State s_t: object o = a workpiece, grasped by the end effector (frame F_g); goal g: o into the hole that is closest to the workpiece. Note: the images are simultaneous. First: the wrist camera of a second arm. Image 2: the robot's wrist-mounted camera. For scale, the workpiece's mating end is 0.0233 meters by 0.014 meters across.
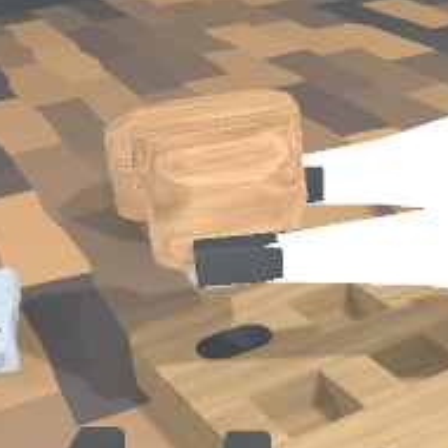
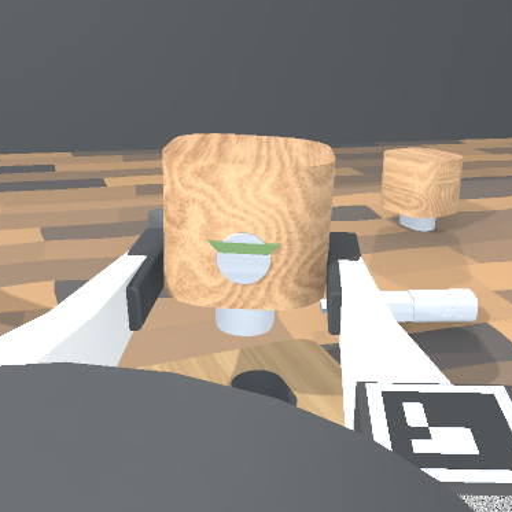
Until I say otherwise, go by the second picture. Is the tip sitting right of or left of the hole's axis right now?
left
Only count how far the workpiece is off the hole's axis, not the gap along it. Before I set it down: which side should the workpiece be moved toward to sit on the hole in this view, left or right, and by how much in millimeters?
Right, 4.4 millimeters
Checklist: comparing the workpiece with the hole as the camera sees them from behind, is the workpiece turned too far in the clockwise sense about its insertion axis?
Yes
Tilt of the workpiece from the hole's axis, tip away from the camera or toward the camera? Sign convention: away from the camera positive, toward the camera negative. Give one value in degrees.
-1
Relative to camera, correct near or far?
Far
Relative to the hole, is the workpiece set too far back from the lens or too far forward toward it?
Too far forward toward the lens, 1.4 mm.
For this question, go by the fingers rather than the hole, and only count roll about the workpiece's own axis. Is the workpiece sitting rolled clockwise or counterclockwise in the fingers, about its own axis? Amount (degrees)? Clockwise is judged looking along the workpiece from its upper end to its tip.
counterclockwise, 2°
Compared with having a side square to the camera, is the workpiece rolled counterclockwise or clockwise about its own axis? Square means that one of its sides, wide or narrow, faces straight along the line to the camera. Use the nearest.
clockwise
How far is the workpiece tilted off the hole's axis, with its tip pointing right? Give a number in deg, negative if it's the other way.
-2
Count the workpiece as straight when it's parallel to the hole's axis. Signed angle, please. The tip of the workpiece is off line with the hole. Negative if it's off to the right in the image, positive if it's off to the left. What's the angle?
2°
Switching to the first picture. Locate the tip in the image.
(233, 275)
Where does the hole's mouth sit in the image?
(234, 341)
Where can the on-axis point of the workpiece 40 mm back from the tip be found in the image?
(214, 120)
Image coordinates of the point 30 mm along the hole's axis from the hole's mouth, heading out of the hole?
(223, 243)
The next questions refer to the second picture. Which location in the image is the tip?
(245, 316)
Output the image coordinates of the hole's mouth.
(263, 392)
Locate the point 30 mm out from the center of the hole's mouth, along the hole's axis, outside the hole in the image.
(263, 286)
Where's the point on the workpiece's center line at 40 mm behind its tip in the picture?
(251, 155)
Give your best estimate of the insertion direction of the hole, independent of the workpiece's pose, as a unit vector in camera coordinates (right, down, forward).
[-0.03, 0.94, 0.35]
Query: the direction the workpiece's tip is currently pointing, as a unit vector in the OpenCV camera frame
[-0.07, 0.94, 0.33]
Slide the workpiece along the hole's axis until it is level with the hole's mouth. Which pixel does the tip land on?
(246, 395)
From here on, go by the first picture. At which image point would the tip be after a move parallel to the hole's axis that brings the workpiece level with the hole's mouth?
(241, 348)
